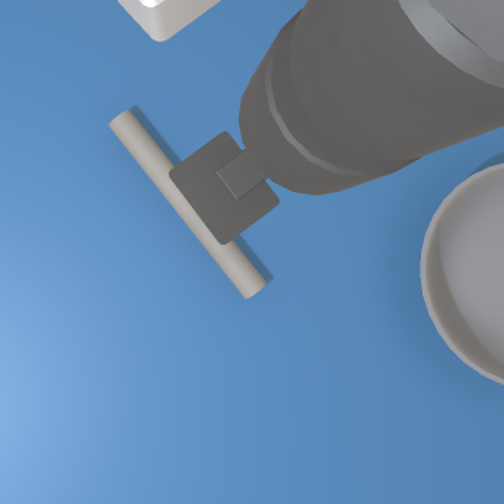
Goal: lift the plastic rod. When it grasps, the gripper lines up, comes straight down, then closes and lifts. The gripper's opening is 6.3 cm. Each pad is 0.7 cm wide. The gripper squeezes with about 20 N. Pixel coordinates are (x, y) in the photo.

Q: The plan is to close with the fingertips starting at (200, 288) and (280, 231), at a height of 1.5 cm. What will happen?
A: It slips out as the fingers close.
